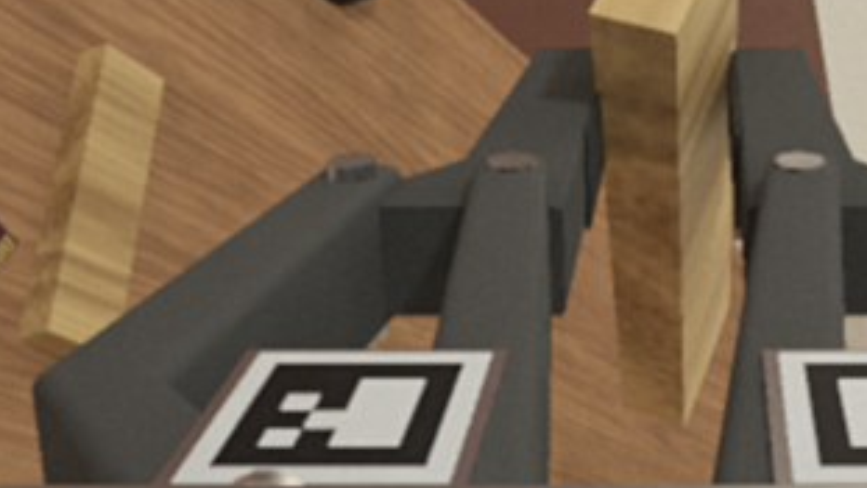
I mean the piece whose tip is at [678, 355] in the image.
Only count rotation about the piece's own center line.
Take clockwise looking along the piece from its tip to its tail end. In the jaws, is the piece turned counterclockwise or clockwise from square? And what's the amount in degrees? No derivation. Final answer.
Counterclockwise, 18°

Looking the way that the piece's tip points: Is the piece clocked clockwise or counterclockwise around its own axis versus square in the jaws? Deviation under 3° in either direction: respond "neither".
Clockwise

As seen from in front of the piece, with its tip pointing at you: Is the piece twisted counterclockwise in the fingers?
Yes

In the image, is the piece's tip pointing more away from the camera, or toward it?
Away
